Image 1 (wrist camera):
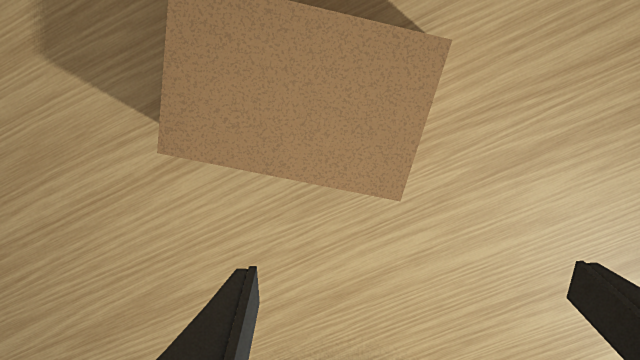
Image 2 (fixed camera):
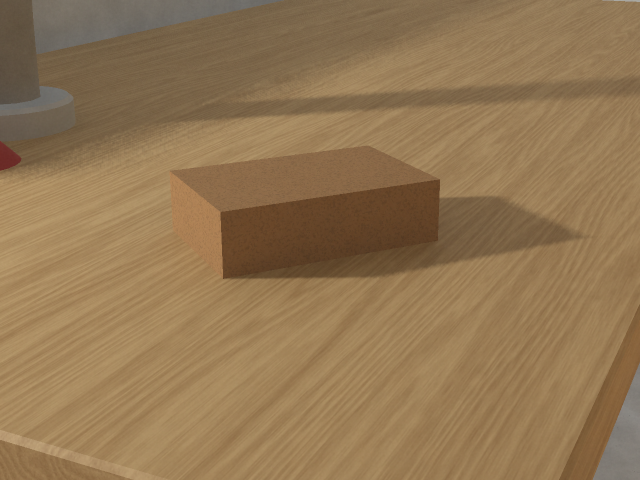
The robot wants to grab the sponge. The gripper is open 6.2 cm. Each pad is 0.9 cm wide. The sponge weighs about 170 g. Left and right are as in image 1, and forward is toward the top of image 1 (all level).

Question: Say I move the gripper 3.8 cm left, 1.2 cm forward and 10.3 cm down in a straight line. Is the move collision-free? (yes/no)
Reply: no
